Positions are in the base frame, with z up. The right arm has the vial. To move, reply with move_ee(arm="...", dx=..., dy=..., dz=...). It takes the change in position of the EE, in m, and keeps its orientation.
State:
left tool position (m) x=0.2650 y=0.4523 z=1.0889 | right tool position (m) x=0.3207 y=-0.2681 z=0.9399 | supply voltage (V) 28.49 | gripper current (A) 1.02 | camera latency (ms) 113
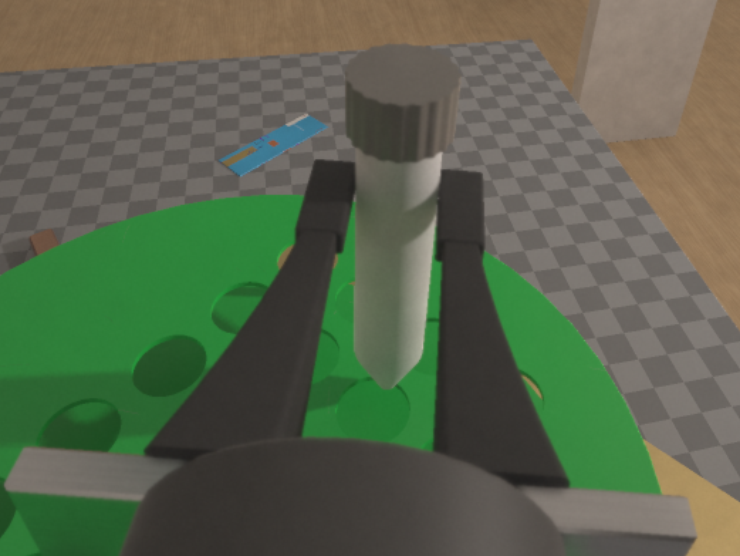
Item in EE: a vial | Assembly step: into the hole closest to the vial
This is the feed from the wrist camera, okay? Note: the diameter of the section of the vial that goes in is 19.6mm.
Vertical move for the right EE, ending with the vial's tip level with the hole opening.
move_ee(arm="right", dx=0.0000, dy=0.0000, dz=-0.0023)

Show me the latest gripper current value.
1.02 A

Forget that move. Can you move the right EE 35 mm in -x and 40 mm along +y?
move_ee(arm="right", dx=-0.0350, dy=0.0400, dz=0.0000)
